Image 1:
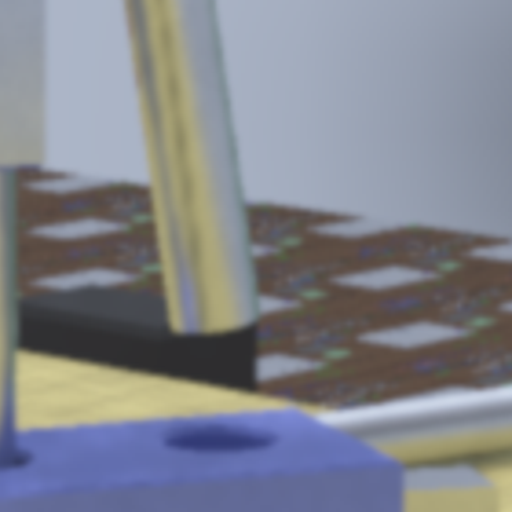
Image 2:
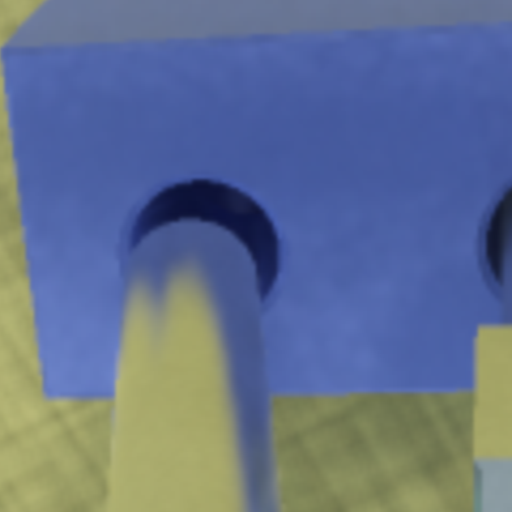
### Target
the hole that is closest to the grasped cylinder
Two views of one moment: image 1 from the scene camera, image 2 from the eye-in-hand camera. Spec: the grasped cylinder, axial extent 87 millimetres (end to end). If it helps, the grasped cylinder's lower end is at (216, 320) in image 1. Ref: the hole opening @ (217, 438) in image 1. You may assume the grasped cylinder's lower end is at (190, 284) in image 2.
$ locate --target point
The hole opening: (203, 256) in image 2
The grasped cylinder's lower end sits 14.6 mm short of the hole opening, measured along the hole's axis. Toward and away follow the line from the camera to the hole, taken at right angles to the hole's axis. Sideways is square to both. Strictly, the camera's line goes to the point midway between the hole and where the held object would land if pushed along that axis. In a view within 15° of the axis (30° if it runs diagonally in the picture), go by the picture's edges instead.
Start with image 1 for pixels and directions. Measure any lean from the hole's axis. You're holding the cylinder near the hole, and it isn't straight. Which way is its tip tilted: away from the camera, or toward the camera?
away
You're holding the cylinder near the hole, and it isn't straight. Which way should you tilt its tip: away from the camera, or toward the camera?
toward
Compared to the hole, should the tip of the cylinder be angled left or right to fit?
Left.
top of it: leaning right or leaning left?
left
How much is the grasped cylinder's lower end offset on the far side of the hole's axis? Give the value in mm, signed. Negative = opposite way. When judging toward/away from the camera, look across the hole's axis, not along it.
-3.2
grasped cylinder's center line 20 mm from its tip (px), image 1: (191, 153)
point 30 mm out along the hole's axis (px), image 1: (217, 184)
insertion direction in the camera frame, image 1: [0.00, 0.99, 0.10]
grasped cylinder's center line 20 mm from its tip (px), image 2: (192, 385)
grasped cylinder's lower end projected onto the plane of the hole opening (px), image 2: (215, 223)
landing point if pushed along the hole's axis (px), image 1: (216, 444)
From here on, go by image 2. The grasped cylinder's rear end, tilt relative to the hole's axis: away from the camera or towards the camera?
towards
